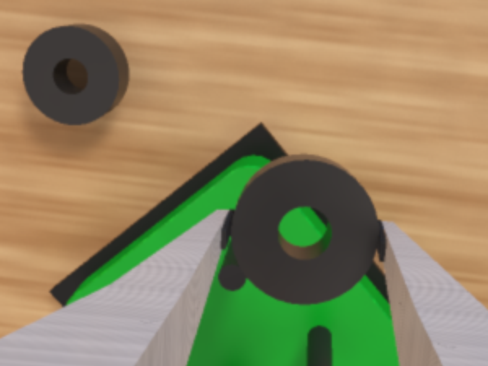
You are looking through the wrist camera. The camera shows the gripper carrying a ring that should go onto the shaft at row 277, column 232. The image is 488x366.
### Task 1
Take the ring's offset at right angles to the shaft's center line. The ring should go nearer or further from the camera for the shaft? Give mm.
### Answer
Further, 34.6 mm.
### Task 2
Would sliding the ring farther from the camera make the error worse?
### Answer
No
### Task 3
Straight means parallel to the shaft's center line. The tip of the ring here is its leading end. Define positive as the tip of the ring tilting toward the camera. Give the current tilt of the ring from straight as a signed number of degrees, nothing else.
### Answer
-8
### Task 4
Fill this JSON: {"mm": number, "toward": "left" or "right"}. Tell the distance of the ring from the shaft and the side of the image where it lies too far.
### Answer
{"mm": 15.6, "toward": "right"}
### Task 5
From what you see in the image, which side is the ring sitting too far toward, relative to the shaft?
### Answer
The right
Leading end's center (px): (302, 221)
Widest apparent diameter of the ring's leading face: 137 px
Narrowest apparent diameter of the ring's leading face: 133 px
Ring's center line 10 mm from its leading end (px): (304, 229)
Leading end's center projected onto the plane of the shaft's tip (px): (305, 182)
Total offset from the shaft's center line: 38.0 mm
